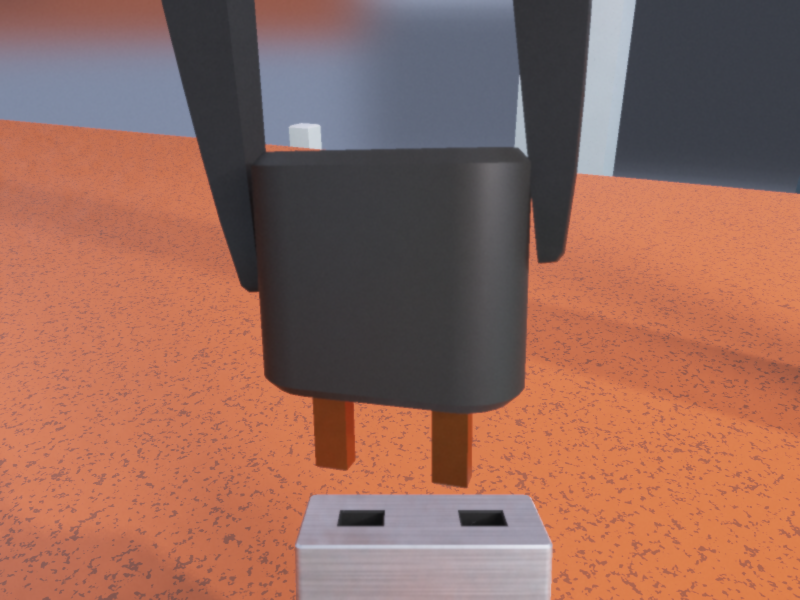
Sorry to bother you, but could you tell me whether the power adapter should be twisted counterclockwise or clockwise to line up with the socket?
Counterclockwise

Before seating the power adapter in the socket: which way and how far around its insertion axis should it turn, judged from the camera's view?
counterclockwise 17°

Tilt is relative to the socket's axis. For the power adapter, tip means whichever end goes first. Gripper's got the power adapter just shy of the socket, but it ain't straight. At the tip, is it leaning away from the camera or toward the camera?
Away

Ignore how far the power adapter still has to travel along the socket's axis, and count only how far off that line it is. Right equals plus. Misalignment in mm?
-5.4 mm

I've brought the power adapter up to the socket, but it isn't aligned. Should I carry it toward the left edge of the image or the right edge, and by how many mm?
The right edge, 5.4 mm
